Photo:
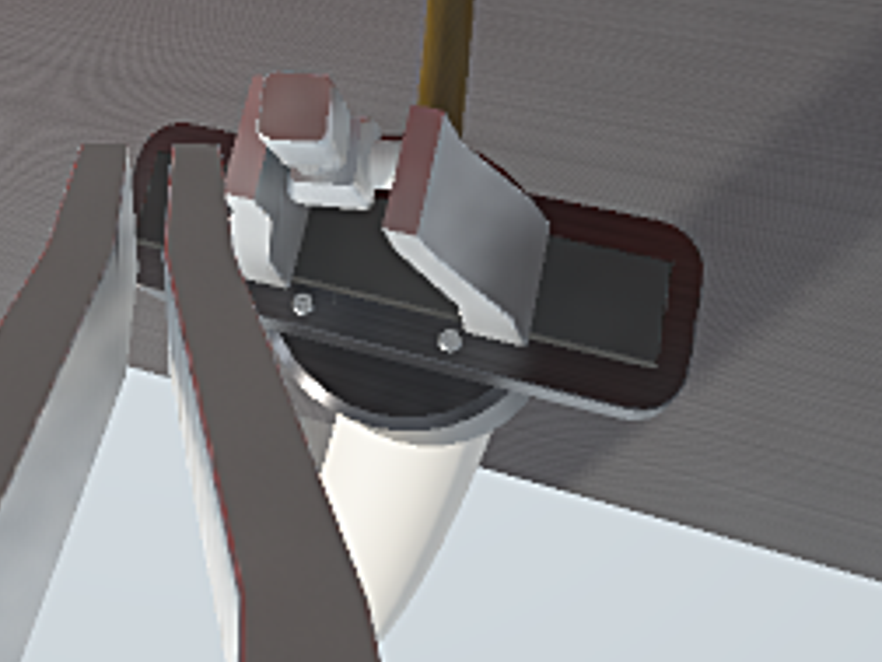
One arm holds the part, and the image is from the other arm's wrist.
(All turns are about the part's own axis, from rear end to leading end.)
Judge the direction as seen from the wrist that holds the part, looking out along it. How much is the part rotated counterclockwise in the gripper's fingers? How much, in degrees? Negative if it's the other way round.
-7
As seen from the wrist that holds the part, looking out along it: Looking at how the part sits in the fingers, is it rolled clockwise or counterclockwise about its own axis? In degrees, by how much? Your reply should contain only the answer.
Clockwise, 7°
